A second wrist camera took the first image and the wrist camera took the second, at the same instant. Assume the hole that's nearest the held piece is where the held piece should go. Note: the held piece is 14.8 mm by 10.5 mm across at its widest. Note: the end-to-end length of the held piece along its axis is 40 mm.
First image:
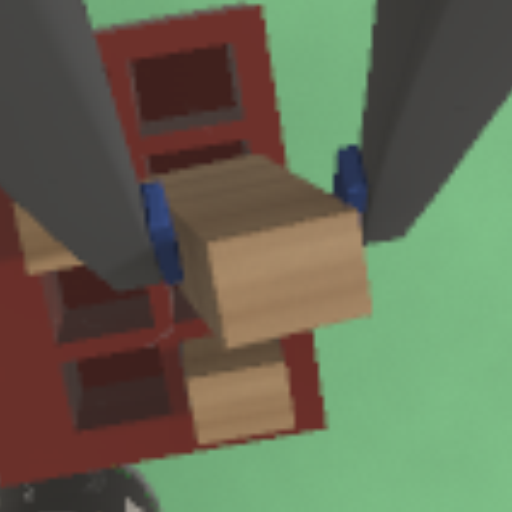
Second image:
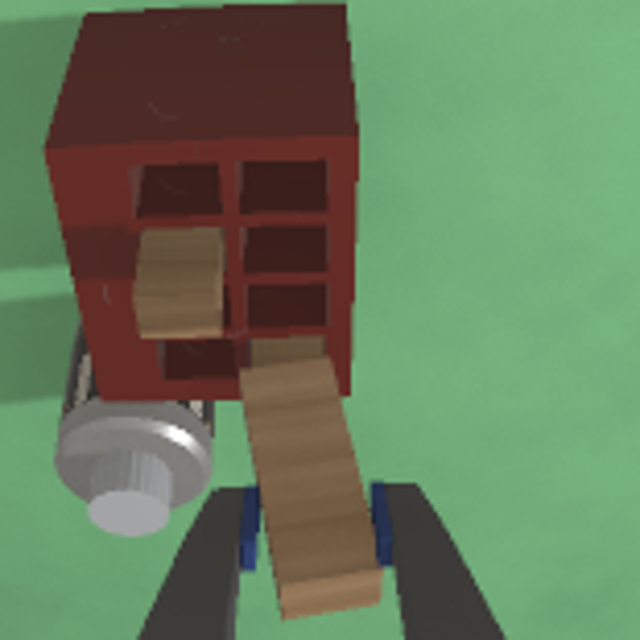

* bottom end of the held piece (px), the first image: (207, 206)
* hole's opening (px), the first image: (202, 185)
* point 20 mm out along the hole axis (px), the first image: (207, 207)
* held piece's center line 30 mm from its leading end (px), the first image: (266, 257)
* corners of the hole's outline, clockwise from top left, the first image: (143, 157), (248, 138), (260, 213), (157, 232)
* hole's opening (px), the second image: (284, 249)
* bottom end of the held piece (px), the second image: (285, 383)
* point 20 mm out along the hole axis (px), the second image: (285, 323)
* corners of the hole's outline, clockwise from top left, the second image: (240, 226), (328, 224), (327, 272), (243, 273)
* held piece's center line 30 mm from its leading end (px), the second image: (318, 538)
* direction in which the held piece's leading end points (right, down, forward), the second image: [-0.18, -0.83, 0.54]
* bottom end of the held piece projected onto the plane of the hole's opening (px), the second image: (284, 236)
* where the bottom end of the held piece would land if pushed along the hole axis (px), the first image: (198, 164)
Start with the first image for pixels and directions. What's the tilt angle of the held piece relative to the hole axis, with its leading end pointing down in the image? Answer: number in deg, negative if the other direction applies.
0
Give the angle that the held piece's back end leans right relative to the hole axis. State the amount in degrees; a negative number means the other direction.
+9
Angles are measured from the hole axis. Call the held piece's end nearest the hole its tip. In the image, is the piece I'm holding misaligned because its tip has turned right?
No
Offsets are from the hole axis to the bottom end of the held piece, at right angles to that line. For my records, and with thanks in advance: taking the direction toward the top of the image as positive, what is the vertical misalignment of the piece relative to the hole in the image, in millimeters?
+3.2 mm
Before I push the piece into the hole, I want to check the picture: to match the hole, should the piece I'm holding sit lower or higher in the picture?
lower
